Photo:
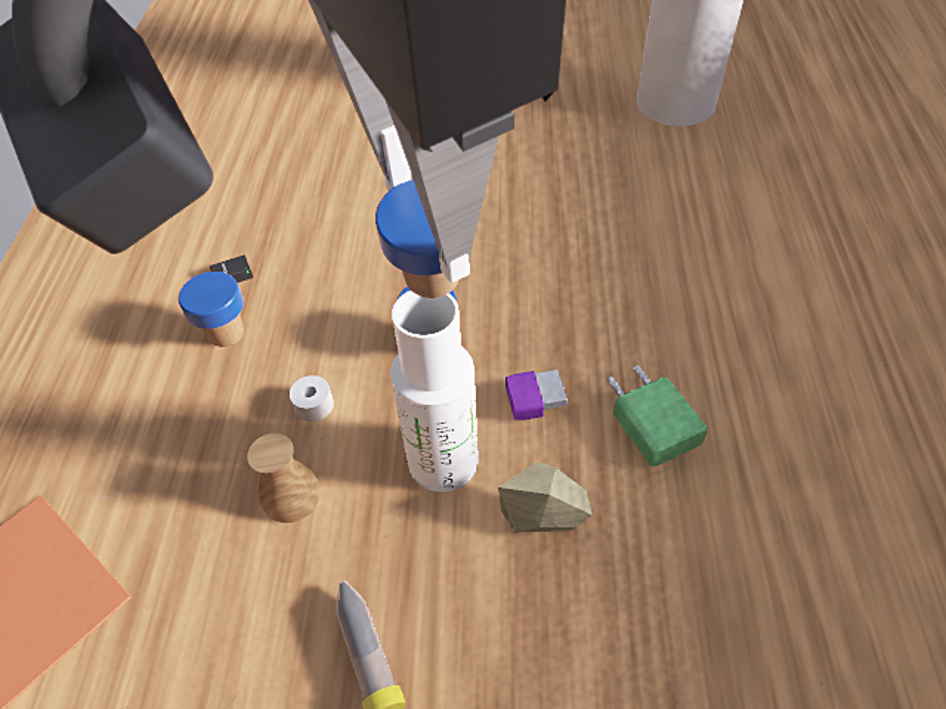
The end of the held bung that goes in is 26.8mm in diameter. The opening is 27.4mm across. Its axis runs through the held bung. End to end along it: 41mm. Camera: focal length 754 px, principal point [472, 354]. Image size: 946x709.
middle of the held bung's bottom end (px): [432, 274]
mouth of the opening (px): [425, 311]
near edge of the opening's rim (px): [427, 334]
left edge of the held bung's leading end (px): [404, 277]
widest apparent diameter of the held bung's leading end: 55 px
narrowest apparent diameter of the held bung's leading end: 46 px
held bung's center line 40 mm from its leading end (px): [424, 216]
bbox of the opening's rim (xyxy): [395, 289, 455, 335]
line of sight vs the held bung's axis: 34.2 degrees
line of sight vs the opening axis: 41.3 degrees
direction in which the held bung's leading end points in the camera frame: [0.03, 0.47, 0.88]
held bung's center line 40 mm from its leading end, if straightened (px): [424, 202]
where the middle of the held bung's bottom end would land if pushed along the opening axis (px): [435, 308]

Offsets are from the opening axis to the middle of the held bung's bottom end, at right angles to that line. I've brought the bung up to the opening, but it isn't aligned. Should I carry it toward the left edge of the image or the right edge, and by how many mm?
The left edge, 4.8 mm

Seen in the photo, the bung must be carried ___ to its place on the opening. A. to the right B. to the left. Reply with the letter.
B

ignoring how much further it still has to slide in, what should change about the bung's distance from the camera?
make it closer

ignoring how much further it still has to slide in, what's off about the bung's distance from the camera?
it's too far

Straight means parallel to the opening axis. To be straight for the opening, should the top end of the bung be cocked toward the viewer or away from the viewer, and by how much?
Away from the viewer, 9.8°

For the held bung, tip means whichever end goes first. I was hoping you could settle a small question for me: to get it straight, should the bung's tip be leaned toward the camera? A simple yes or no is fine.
Yes
